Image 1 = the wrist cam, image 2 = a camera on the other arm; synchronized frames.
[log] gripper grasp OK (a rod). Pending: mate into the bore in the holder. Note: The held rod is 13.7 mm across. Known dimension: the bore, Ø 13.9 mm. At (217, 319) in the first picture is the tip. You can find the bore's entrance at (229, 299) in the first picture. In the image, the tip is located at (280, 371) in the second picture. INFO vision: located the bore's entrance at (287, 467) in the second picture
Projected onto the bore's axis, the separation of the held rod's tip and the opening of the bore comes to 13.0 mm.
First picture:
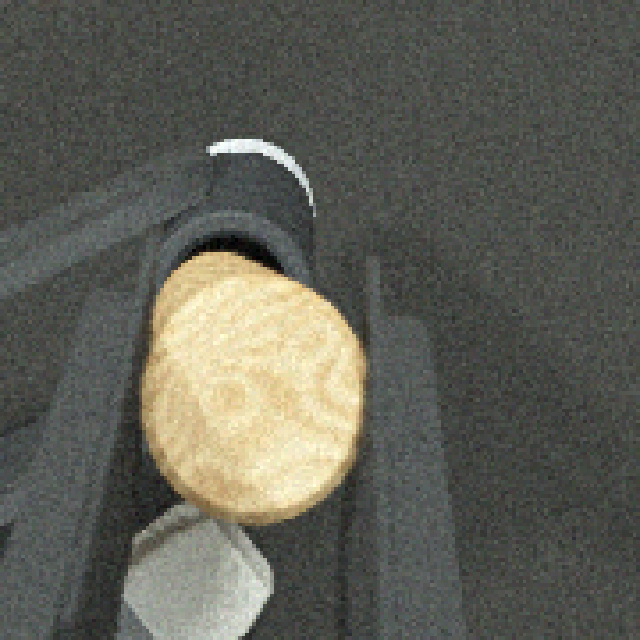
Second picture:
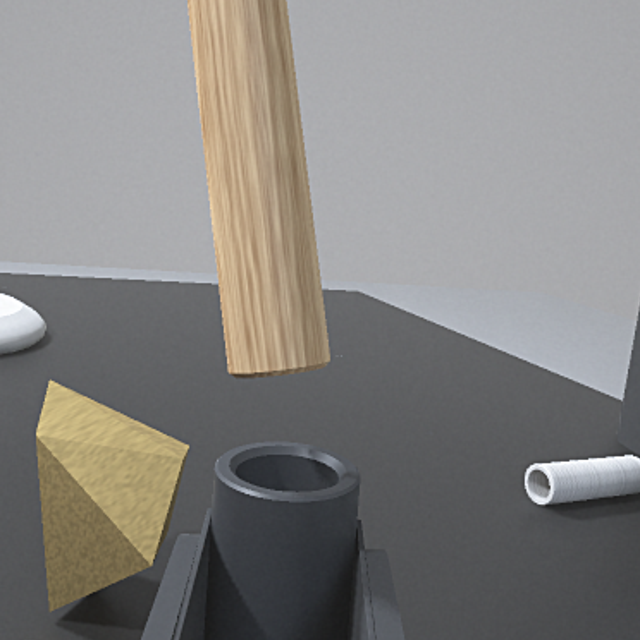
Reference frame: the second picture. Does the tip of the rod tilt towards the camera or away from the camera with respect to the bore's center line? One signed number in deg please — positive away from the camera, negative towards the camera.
-11
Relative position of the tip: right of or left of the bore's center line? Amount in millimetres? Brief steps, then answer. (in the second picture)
Tip at (280, 371), bore at (287, 467)
Gap along the axis ≈ 13.0 mm
Pushed straight in, it lands at (273, 465)
Its miss has a component of 14.4 px left
Scale that way ≈ 7.44 px/mm
Offset = 14.4 / 7.44 = 1.9 mm
=> 1.9 mm left
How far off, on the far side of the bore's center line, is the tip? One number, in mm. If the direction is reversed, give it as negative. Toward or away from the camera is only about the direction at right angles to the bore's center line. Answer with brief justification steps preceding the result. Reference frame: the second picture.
The second picture: tip at (280, 371), bore at (287, 467)
The first picture: tip at (217, 319), bore at (229, 299)
Let g be the gap along the axis, d the offset away from the second picture's camera, and s the offset to the right in the second picture
s ≈ -1.9 mm
In the second picture it looks 12.1 mm out along the axis: 0.93 g + 0.37 d = 12.1
In the first picture it looks -0.9 mm across the axis (right is positive): 0.82 d + 0.58 s = -0.9
Solving: g = 12.9 mm, d = 0.2 mm
=> 0.2
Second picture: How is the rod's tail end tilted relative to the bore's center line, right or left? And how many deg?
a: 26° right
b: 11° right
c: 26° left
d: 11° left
d
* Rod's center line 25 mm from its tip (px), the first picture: (224, 334)
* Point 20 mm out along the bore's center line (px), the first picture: (220, 359)
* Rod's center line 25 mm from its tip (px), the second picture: (258, 186)
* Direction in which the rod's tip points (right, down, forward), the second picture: [0.12, 0.99, -0.09]
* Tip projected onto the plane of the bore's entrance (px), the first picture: (223, 283)
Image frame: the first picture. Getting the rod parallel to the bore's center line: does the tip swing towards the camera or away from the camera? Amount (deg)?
15° towards
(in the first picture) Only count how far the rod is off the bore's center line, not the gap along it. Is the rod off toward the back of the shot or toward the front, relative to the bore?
Toward the front
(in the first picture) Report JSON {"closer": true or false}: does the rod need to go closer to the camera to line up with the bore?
{"closer": false}
